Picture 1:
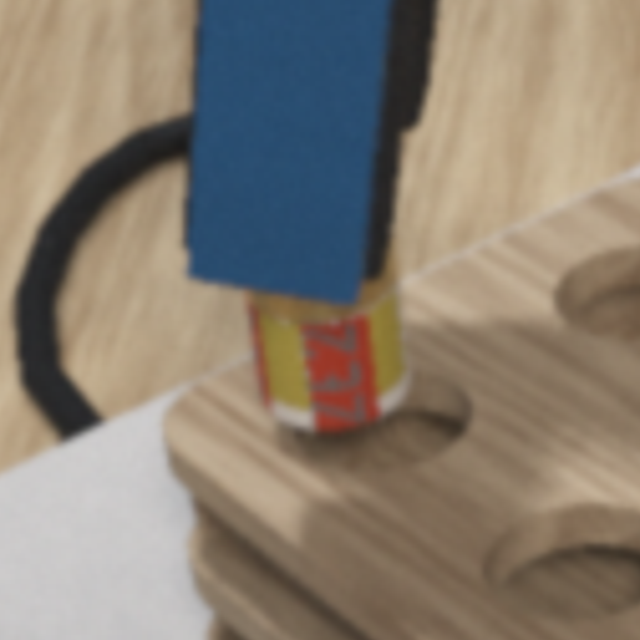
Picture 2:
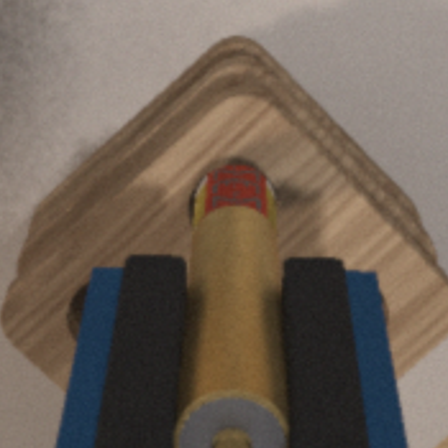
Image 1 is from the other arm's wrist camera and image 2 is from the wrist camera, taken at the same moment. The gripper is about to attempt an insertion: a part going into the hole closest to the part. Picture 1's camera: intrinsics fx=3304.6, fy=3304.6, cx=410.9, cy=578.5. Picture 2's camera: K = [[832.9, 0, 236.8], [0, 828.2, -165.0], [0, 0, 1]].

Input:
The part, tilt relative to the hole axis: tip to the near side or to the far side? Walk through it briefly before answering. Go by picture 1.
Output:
If it were straight, the part would be seen about 57° from end-on
It's seen about 53° from end-on
Its tail end leans 57 - 53 = 4° to the near side, so its tip points to the far side
=> far side
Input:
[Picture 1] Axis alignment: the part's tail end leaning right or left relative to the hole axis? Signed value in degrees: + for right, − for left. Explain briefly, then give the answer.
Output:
Tip at [335, 385]
10 mm back along its center line: [323, 298]
If it were straight, that would be at [319, 295]
The difference has a component of 3.4 px right
At about 10.88 px/mm, that's 3.4 / 10.88 = 0.3 mm
Its tail end leans asin(0.3 / 10) = 2° that way, so its tip points left
=> 2
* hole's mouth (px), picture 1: [383, 419]
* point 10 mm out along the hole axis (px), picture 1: [368, 330]
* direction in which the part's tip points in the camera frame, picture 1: [0.09, 0.76, 0.65]
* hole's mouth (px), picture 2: [234, 208]
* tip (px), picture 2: [235, 200]
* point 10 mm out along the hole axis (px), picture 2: [237, 240]
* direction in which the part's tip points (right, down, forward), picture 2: [0.01, -0.16, 0.99]
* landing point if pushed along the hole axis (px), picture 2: [234, 188]
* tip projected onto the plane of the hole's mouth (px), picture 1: [341, 420]
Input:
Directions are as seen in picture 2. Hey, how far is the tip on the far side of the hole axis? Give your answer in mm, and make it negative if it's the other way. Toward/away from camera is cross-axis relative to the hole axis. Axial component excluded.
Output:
-4.0
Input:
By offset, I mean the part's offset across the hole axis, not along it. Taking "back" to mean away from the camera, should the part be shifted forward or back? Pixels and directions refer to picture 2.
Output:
back
